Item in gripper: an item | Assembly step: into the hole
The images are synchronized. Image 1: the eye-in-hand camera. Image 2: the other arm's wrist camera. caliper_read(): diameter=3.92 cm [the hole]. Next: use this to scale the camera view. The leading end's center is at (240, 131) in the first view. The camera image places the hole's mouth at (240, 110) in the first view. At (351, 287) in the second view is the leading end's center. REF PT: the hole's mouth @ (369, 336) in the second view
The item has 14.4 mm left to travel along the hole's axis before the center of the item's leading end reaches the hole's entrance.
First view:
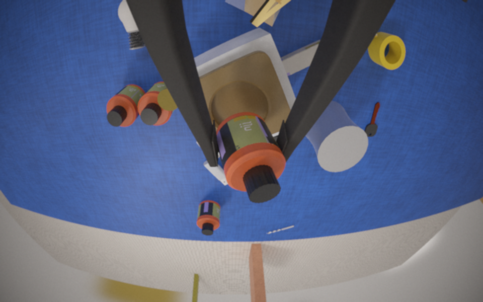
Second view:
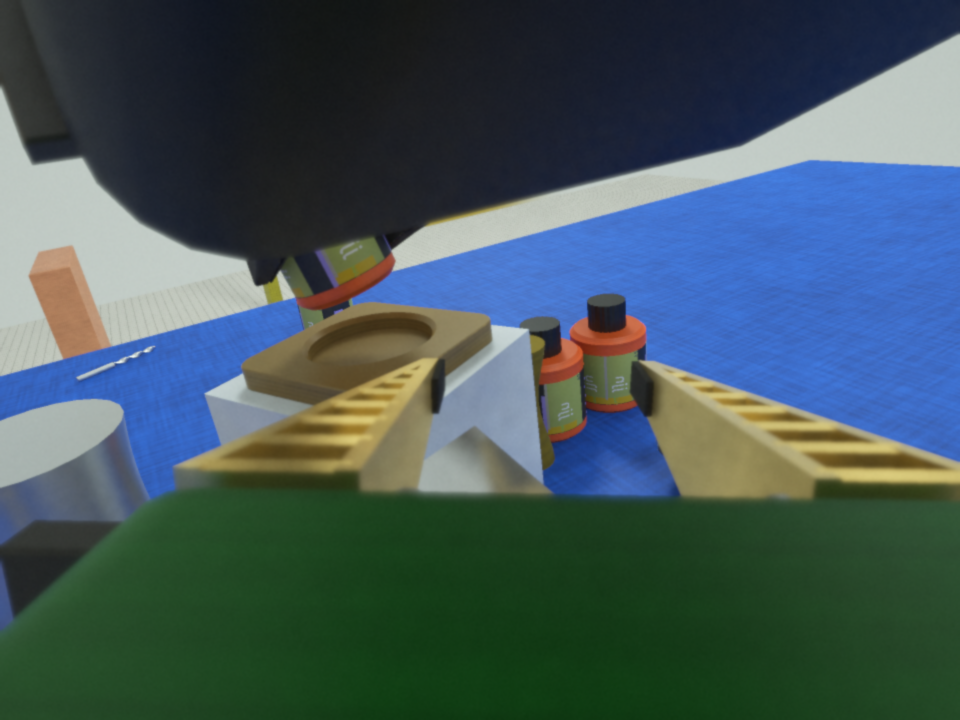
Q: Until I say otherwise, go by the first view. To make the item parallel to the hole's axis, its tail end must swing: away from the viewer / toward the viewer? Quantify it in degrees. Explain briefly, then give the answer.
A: Leading end at (240, 131)
30 mm back along its center line: (254, 167)
If it were straight, that would be at (242, 162)
The difference has a component of 6.8 px away from the viewer
At about 1.44 px/mm, that's 6.8 / 1.44 = 4.7 mm
Its tail end leans asin(4.7 / 30) = 9° that way, so its leading end points toward the viewer
=> Toward, 9°
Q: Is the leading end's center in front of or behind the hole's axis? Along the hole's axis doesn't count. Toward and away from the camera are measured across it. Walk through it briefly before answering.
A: The first view: leading end at (240, 131), hole at (240, 110)
The second view: leading end at (351, 287), hole at (369, 336)
Let g be the gap along the axis, d the offset away from the first view's camera, and s the offset to the right in the first view
s ≈ -0.4 mm
In the first view it looks 13.6 mm out along the axis: 0.44 g + 0.9 d = 13.6
In the second view it looks 16.2 mm out along the axis: 0.94 g + 0.33 d - 0.13 s = 16.2
Solving: g = 14.3 mm, d = 8.1 mm
=> Behind
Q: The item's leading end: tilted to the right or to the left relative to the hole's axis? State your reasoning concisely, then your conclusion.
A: Leading end at (240, 131)
30 mm back along its center line: (254, 167)
If it were straight, that would be at (242, 162)
The difference has a component of 12.6 px to the right
At about 1.9 px/mm, that's 12.6 / 1.9 = 6.6 mm
Its tail end leans asin(6.6 / 30) = 13° that way, so its leading end points to the left
=> Left
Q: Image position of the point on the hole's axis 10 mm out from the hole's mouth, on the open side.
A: (240, 117)
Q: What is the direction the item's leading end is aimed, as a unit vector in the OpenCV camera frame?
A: [-0.26, -0.69, 0.67]
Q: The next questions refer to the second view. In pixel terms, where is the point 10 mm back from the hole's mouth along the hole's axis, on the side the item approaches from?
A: (363, 306)
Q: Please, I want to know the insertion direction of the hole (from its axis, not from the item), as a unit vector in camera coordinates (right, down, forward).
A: [0.12, 0.91, 0.39]
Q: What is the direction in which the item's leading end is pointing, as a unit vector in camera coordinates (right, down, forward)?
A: [0.38, 0.85, 0.36]
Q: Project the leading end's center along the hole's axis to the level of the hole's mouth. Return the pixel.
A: (359, 329)
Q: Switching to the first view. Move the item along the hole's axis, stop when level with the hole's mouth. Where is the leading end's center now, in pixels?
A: (239, 120)
